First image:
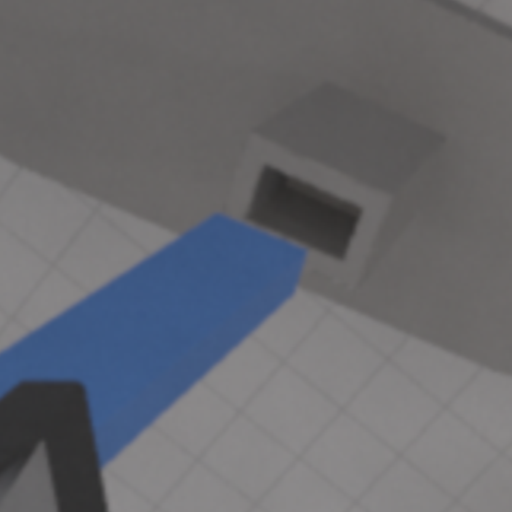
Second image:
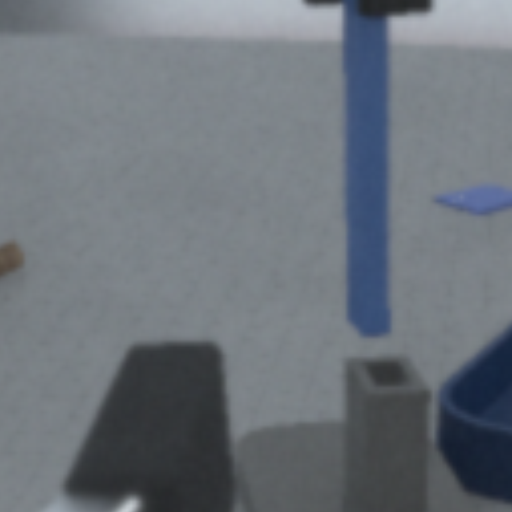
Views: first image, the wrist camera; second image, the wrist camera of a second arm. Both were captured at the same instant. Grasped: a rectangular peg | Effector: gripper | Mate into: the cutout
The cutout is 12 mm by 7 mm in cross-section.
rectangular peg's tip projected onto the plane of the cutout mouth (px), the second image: (367, 370)
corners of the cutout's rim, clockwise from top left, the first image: (263, 164), (362, 208), (342, 262), (244, 219)

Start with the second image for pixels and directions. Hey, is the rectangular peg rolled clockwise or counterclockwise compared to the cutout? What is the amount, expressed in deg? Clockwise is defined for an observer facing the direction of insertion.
2.3° counterclockwise
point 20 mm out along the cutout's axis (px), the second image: (389, 273)

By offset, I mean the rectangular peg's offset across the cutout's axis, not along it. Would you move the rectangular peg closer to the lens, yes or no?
Yes
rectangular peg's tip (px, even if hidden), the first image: (257, 252)
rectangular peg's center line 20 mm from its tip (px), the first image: (186, 307)
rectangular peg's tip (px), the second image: (368, 329)
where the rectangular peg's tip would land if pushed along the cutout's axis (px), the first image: (278, 232)
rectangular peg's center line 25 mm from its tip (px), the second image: (366, 200)

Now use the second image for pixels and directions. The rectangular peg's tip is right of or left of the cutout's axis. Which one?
left

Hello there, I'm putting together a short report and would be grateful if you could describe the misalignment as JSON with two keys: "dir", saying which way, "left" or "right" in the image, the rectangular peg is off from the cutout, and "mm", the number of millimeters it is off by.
{"dir": "left", "mm": 4}
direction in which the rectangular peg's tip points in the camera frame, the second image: [0.00, 0.96, 0.29]
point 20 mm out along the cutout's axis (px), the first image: (252, 262)

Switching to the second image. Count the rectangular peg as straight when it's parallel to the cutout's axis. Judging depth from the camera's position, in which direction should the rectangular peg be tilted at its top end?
Toward the camera's position
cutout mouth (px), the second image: (387, 372)

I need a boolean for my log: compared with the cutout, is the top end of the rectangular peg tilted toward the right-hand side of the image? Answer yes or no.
no

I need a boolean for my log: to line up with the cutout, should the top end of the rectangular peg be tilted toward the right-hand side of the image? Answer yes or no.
yes
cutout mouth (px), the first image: (303, 214)

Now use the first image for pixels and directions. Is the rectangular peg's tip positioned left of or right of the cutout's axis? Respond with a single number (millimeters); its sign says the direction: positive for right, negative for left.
-3

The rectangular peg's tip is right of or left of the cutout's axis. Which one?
left

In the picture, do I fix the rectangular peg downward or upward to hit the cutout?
Fix it upward in the picture.

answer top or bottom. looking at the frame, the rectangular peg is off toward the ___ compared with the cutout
bottom
